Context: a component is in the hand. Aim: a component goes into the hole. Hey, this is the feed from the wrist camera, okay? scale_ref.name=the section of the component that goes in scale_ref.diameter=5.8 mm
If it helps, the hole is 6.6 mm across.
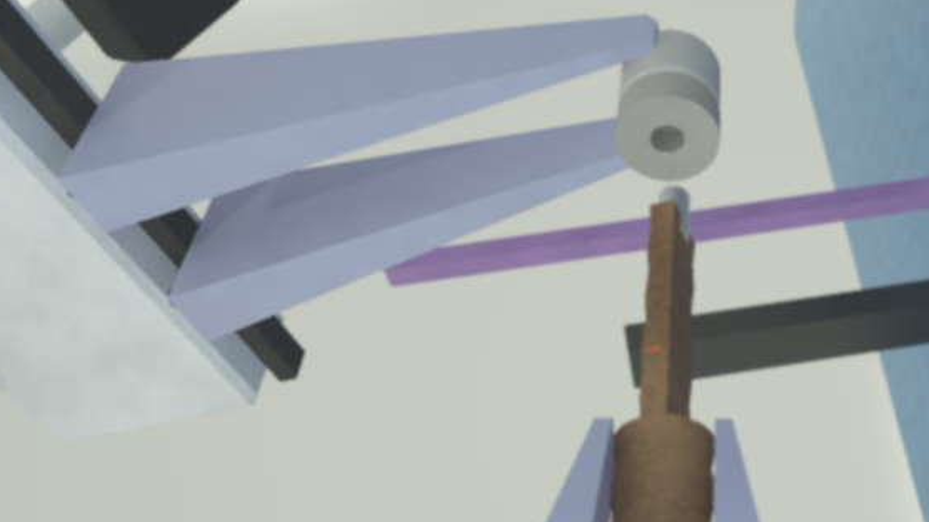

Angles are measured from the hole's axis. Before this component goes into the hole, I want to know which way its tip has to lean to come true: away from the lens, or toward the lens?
Away from the lens

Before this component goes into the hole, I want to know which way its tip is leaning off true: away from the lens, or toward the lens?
Toward the lens

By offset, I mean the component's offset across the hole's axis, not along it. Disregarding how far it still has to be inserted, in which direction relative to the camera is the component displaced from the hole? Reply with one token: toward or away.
toward

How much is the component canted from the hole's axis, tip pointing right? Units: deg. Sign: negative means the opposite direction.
0

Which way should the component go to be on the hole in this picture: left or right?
left

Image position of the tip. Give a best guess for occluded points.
[674, 196]

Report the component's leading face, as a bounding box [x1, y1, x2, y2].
[657, 185, 690, 208]

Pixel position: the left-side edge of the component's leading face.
[657, 195]

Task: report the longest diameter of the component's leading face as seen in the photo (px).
32 px

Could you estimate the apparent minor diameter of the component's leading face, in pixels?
23 px

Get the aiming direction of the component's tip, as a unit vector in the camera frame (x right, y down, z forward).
[0.00, -0.82, 0.57]

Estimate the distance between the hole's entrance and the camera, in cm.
23.8 cm

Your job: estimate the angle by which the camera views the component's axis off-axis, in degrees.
45°

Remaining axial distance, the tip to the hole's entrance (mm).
23 mm

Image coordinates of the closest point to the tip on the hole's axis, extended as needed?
[663, 218]

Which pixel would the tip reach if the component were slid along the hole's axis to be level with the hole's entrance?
[677, 118]
